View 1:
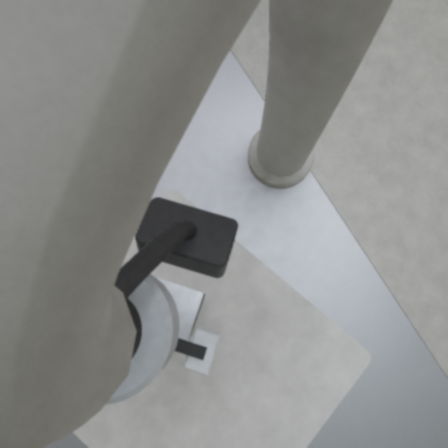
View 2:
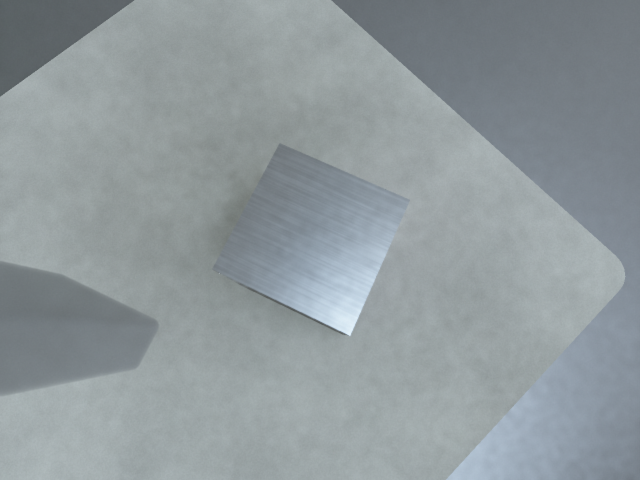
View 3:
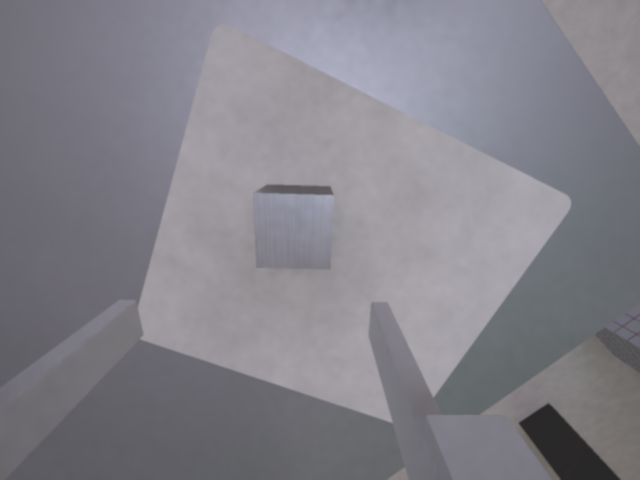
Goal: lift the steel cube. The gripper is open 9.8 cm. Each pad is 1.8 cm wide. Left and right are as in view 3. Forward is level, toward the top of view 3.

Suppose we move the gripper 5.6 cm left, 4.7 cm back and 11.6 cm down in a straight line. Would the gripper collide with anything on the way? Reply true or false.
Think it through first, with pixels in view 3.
Path of the gripper's tip: [256, 316] to [225, 288]
Height above the table: 14.6 cm to 3.0 cm
Nothing is in the way.
Answer: false
